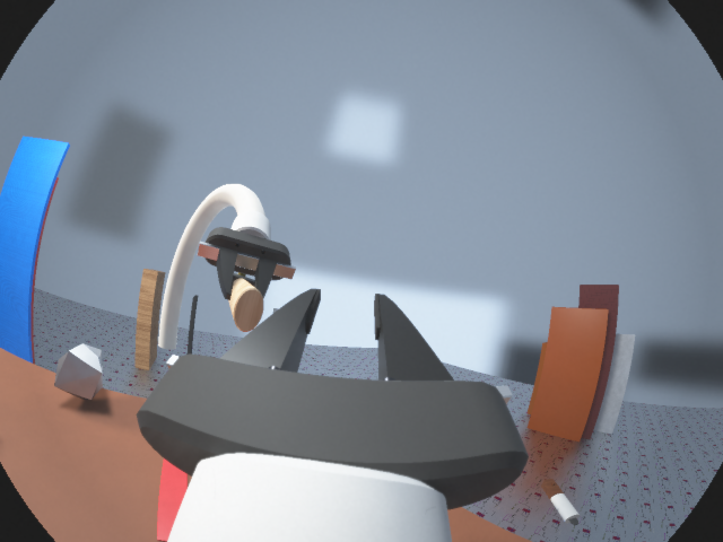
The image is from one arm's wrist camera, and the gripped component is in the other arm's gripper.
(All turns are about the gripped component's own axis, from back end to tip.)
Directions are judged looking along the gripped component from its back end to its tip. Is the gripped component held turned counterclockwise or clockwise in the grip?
Counterclockwise

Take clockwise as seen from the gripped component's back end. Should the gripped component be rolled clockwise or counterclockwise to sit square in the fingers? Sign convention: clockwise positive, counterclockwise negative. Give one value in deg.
4

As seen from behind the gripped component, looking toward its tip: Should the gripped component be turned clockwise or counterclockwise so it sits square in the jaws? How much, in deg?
Clockwise, 4°
